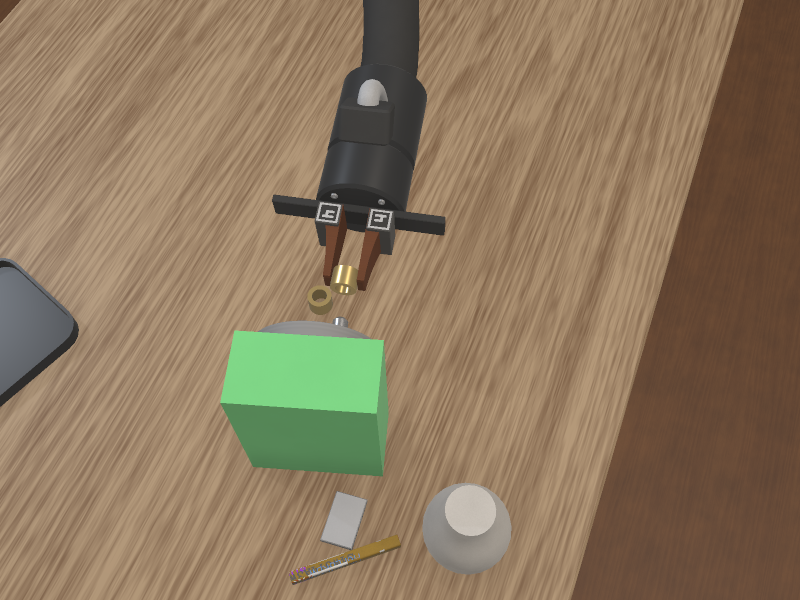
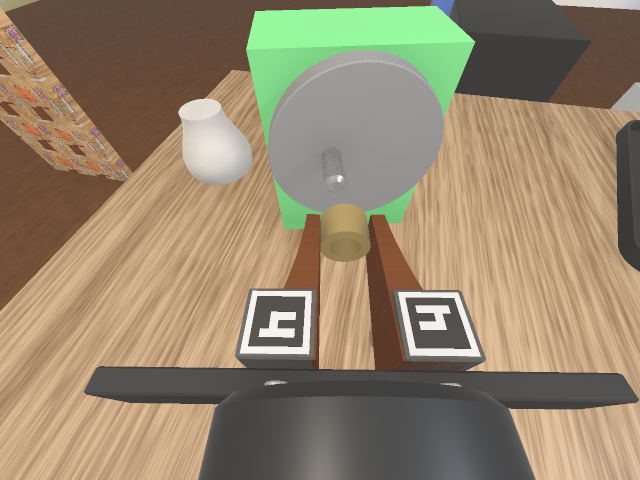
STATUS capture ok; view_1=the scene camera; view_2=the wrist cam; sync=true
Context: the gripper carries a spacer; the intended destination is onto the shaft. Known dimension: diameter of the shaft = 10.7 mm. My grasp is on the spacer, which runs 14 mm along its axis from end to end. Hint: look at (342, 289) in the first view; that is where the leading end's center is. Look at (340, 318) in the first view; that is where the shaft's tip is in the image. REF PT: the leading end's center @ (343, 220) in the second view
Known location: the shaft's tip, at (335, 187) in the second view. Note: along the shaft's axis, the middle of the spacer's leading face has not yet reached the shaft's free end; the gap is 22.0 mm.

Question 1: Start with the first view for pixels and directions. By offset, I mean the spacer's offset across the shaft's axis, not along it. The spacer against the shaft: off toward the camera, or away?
toward the camera
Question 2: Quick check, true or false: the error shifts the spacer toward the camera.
True
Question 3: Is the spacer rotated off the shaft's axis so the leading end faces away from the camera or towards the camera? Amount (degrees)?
5° away
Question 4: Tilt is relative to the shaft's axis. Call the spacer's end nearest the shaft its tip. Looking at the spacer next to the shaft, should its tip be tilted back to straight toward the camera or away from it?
Its tip should be tilted back toward the camera.
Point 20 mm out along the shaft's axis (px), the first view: (344, 293)
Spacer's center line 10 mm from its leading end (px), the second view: (344, 239)
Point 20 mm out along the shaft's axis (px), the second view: (340, 220)
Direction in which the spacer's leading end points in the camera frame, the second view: [0.01, -0.79, 0.62]
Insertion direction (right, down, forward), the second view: [-0.07, -0.83, 0.55]
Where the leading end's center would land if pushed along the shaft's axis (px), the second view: (337, 182)
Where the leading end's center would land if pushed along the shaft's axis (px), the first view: (339, 317)
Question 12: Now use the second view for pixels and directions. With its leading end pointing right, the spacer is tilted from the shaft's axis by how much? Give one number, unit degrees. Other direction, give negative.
+4
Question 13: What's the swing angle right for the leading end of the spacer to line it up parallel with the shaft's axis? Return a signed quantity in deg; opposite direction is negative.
-4
